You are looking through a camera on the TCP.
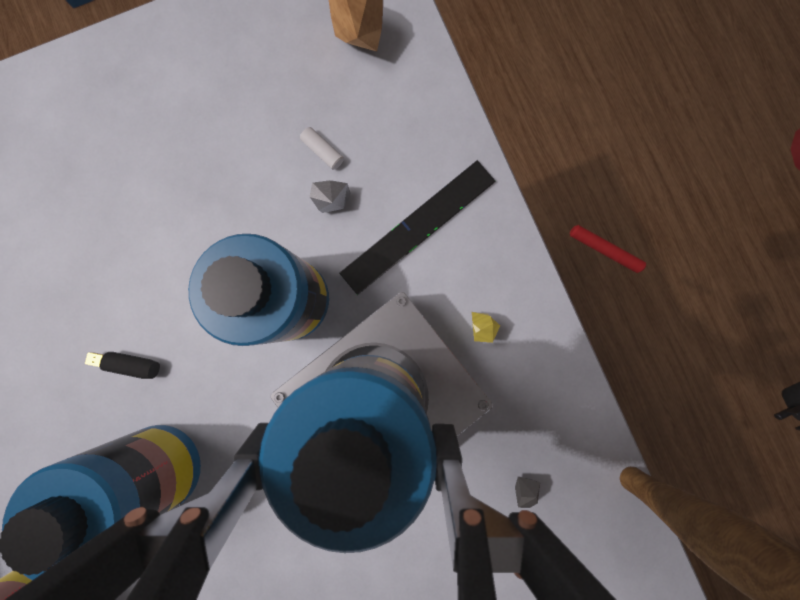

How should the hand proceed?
It's lined up and straight, so guide it straight in.

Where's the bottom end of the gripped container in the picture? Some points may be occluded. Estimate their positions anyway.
[368, 409]

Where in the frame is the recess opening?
[373, 398]

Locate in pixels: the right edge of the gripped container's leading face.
[420, 409]

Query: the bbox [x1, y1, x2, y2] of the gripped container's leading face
[317, 358, 420, 462]

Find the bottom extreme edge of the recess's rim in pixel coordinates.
[372, 451]

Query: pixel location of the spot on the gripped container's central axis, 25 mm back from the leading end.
[363, 423]

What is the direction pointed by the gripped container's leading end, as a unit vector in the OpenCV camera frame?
[0.00, 0.06, 1.00]

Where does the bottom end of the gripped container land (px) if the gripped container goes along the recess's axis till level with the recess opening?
[372, 399]

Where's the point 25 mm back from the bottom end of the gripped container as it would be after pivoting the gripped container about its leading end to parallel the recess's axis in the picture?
[363, 423]

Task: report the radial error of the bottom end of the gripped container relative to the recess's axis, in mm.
1.1
